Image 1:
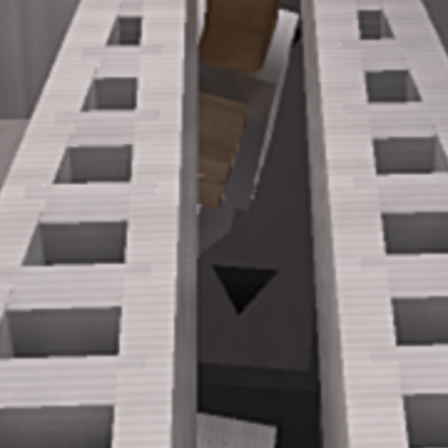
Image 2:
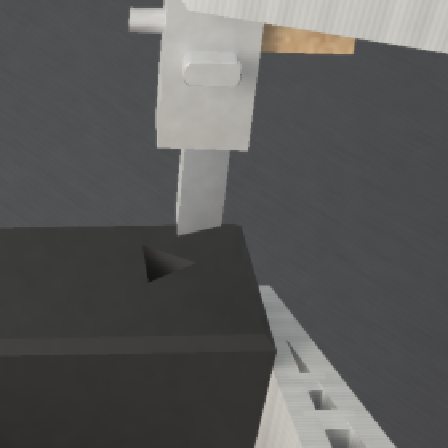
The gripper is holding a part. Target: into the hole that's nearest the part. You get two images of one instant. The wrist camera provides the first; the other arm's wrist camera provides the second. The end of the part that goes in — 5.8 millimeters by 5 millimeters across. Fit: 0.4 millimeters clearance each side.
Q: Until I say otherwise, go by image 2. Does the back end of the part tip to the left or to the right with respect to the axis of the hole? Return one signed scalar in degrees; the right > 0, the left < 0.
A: -2
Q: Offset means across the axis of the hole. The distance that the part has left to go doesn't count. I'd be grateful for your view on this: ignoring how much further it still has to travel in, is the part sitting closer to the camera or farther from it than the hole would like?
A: closer
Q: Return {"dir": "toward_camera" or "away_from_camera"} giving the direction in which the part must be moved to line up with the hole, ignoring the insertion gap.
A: {"dir": "away_from_camera"}
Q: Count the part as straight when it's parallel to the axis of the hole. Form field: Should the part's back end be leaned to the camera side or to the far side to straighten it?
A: The back end should be leaned 9° to the camera side.
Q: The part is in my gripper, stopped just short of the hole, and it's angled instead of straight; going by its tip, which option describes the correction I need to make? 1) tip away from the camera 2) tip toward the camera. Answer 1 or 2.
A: 1
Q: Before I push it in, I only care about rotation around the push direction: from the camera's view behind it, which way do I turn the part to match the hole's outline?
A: Counterclockwise
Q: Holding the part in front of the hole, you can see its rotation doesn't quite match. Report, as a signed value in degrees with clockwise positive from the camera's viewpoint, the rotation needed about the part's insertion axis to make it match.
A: -7 degrees
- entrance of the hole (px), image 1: (243, 283)
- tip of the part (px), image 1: (197, 237)
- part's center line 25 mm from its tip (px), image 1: (234, 54)
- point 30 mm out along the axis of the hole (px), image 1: (237, 66)
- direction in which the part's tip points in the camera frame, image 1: [-0.17, 0.77, 0.61]
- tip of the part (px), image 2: (191, 224)
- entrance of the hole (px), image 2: (162, 263)
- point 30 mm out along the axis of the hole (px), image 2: (188, 30)
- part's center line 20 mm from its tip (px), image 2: (208, 47)
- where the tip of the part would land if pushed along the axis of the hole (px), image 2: (183, 285)
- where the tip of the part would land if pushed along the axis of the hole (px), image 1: (200, 295)
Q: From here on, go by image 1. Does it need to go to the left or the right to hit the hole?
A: right
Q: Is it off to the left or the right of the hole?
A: left
